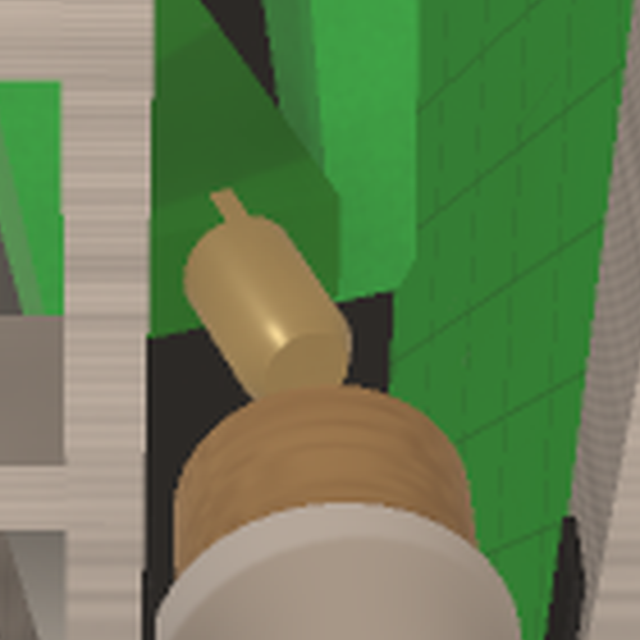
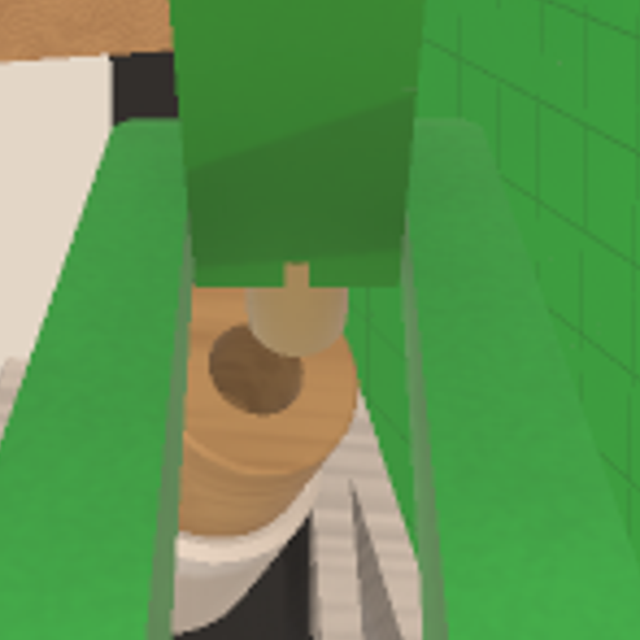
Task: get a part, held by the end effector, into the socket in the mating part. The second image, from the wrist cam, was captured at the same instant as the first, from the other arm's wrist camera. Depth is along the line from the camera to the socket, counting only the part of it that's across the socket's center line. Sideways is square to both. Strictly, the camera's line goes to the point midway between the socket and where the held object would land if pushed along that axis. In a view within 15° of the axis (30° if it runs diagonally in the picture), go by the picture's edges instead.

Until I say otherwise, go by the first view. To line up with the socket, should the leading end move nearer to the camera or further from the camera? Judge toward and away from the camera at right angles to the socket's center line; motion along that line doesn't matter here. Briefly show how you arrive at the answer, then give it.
The first view: leading end at (306, 372), socket at (321, 509)
The second view: leading end at (297, 322), socket at (256, 368)
Let g be the gap along the axis, d the offset away from the first view's camera, and s the offset to the right in the first view
s ≈ -0.2 mm
In the first view it looks 7.4 mm out along the axis: 0.57 g - 0.82 d = 7.4
In the second view it looks 4.0 mm out along the axis: 0.52 g + 0.78 d + 0.36 s = 4.0
Solving: g = 10.5 mm, d = -1.8 mm
Answer: Further
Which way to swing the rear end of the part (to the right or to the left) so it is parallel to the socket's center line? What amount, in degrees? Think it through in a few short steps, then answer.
Leading end at (306, 372)
20 mm back along its center line: (188, 192)
If it were straight, that would be at (290, 186)
The difference has a component of 102.2 px to the left
At about 16.98 px/mm, that's 102.2 / 16.98 = 6.0 mm
Its rear end leans asin(6.0 / 20) = 17° that way, so its leading end points to the right
Answer: 17° right
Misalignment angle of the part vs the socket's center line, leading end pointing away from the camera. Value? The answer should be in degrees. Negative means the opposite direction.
3
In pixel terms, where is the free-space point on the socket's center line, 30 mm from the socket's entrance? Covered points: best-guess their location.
(295, 216)
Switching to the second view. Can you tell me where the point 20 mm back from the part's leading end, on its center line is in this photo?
(297, 164)
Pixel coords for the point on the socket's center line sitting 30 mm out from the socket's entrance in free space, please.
(402, 146)
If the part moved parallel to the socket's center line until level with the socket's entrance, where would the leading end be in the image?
(252, 390)
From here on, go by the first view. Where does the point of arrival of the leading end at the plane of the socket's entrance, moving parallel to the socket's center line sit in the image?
(315, 482)
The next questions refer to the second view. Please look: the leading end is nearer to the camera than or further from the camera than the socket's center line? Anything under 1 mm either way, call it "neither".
Nearer
